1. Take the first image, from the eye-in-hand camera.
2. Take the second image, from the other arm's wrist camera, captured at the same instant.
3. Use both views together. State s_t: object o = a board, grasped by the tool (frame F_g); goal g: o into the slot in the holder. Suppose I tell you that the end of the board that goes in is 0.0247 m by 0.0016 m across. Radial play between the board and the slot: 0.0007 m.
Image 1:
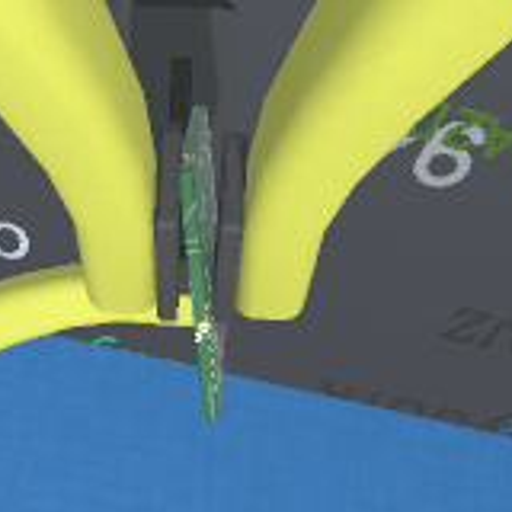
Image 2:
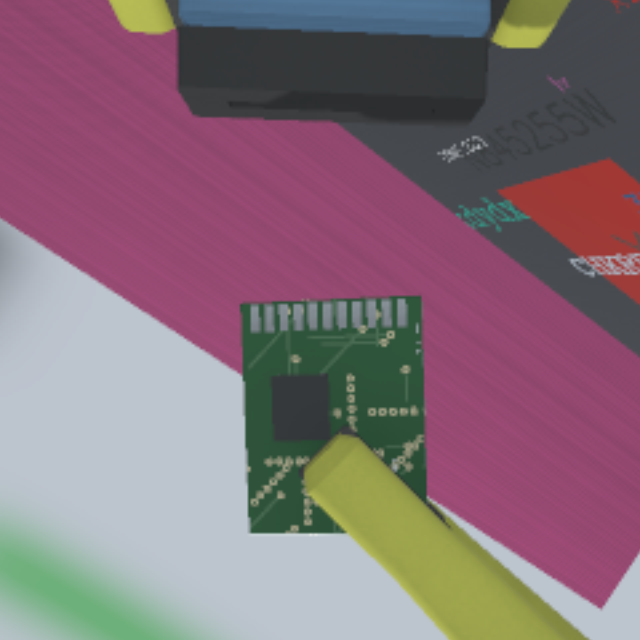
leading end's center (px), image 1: x=210, y=219
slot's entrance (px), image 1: x=178, y=165
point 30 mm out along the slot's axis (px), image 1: x=174, y=241
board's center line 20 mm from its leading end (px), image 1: x=204, y=268
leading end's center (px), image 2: x=330, y=299
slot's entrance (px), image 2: x=331, y=108
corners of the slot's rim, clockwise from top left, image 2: x=227, y=101, x=434, y=109, x=431, y=115, x=230, y=107
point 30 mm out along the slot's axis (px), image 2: x=323, y=344
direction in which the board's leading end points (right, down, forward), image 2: [-0.03, -1.00, -0.05]
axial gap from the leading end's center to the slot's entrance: 24 mm
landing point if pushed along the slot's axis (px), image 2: x=336, y=117
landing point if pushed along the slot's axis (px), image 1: x=209, y=160
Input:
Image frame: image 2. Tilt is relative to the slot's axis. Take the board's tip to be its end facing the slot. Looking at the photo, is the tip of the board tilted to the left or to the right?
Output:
To the left.
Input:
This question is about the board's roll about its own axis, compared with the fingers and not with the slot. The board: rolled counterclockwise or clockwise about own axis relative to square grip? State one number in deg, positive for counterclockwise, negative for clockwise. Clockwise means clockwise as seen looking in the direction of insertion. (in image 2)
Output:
+9
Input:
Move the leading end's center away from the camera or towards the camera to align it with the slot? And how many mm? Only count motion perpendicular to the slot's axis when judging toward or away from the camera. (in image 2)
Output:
4 mm towards
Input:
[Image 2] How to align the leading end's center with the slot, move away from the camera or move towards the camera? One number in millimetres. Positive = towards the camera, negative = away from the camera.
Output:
+4
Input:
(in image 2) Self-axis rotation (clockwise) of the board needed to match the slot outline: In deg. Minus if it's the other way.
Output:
+9
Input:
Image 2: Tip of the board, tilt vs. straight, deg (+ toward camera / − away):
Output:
-3°
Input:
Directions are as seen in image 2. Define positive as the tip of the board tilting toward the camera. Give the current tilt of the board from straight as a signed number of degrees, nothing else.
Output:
-3
